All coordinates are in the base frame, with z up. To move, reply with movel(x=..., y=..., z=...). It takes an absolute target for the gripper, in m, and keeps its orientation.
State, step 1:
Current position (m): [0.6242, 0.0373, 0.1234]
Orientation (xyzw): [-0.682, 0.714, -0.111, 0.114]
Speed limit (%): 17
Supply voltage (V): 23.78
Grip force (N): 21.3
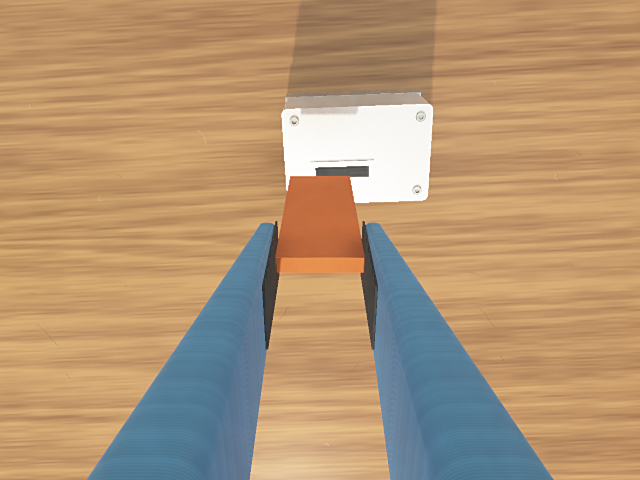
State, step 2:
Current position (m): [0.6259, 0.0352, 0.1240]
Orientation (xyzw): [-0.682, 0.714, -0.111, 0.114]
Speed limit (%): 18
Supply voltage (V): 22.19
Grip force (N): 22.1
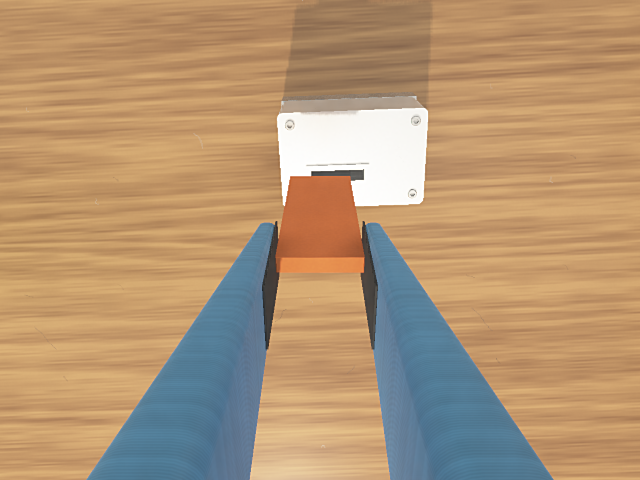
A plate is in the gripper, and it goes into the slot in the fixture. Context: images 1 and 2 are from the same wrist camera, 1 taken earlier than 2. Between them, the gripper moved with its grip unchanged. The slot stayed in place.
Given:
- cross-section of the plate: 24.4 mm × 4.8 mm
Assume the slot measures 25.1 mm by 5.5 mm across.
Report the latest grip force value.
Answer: 22.1 N
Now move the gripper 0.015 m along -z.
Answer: movel(x=0.6259, y=0.0352, z=0.1090)
